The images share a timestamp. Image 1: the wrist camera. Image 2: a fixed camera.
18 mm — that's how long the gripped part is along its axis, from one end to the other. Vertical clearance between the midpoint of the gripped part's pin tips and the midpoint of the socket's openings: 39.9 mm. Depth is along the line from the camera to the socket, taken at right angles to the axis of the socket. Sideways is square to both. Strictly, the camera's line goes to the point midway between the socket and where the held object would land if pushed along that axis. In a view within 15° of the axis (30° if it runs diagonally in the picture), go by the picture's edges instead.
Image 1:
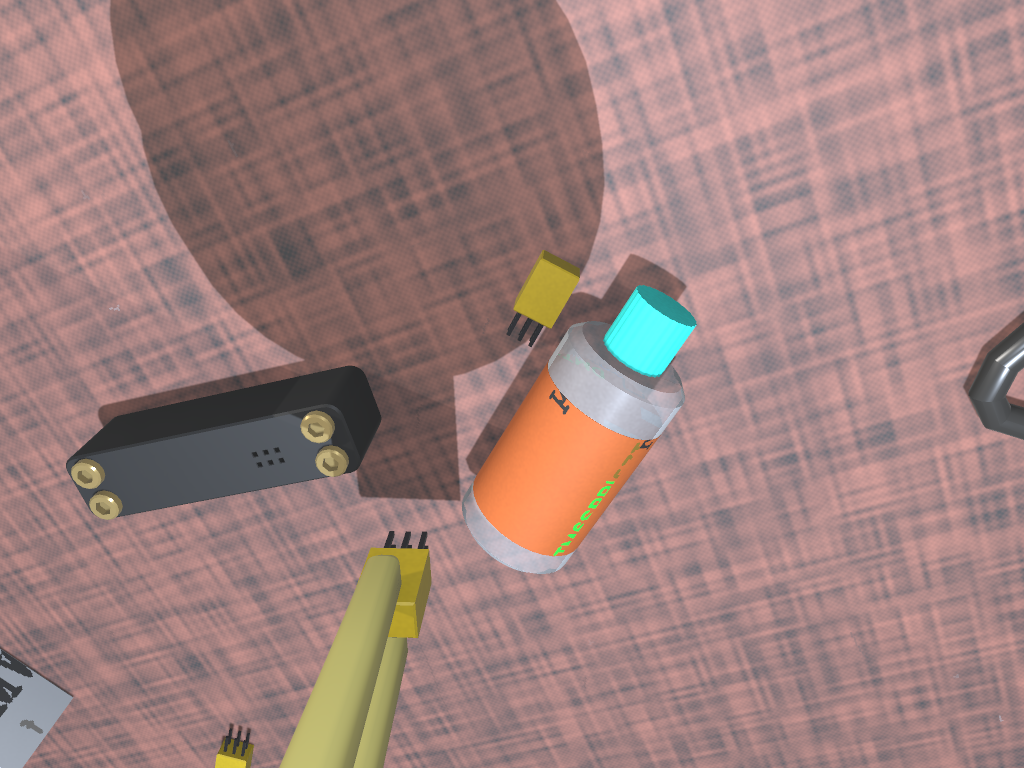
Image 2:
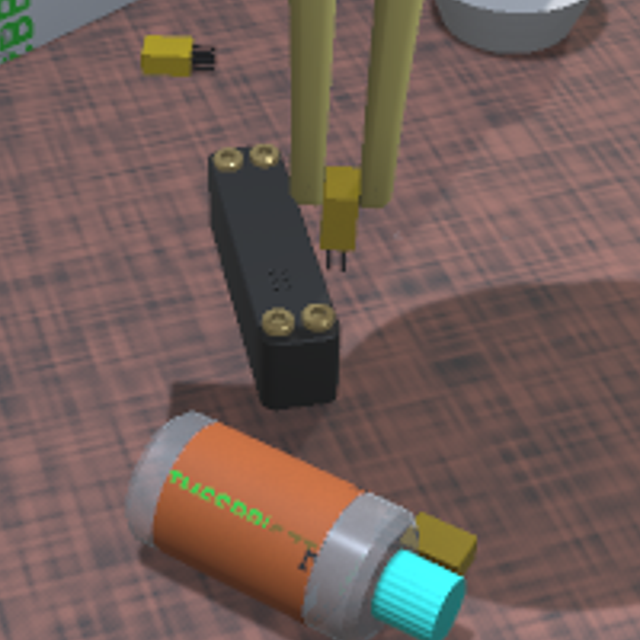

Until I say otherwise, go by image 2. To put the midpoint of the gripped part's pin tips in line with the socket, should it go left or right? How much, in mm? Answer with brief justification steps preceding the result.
Tip at (335, 259), socket at (280, 279)
Gap along the axis ≈ 39.9 mm
Pushed straight in, it lands at (329, 417)
Its miss has a component of 52.8 px right
Scale that way ≈ 5.03 px/mm
Offset = 52.8 / 5.03 = 10.5 mm
Answer: left, 10.5 mm
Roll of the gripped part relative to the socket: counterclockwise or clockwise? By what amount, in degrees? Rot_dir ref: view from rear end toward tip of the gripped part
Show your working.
Across its tip, its midline runs from (326, 259) to (345, 260)
Matched to the socket, that would run from (326, 260) to (344, 258)
So it's rolled about 14° clockwise
Answer: clockwise, 14°
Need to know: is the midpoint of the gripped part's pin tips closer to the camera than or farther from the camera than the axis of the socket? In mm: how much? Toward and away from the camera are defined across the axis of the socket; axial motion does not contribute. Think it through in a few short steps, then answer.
Image 2: tip at (335, 259), socket at (280, 279)
Image 1: tip at (409, 540), socket at (268, 457)
Let g be the gap along the axis, d the offset away from image 2's camera, and s the offset to the right in image 2
s ≈ 10.5 mm
In image 2 it looks 3.6 mm out along the axis: 0.75 g + 0.67 d - 0.01 s = 3.6
In image 1 it looks 24.7 mm across the axis (right is positive): -0.8 d - 0.61 s = 24.7
Solving: g = 39.7 mm, d = -38.9 mm
Answer: closer, 38.9 mm
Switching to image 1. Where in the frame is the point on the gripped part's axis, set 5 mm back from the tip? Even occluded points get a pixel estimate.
(403, 560)
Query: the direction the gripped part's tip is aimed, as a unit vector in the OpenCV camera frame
[0.07, -0.42, 0.90]
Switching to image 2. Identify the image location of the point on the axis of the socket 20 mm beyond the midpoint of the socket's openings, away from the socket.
(281, 205)
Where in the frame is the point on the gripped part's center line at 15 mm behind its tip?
(340, 196)
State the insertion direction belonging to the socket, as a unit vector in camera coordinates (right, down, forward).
[0.02, 0.76, 0.64]
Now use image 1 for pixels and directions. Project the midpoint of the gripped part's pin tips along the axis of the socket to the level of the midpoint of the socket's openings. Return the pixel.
(450, 416)
